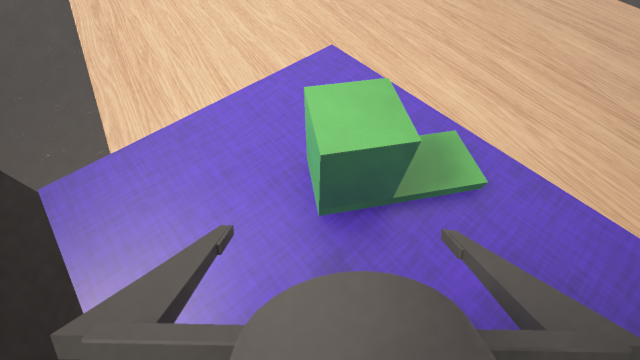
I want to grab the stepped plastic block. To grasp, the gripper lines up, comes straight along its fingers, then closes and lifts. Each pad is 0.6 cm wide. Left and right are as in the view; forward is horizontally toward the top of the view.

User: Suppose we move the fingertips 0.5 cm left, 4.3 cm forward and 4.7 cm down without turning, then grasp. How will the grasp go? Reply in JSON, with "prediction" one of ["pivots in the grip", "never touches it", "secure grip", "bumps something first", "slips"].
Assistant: {"prediction": "slips"}
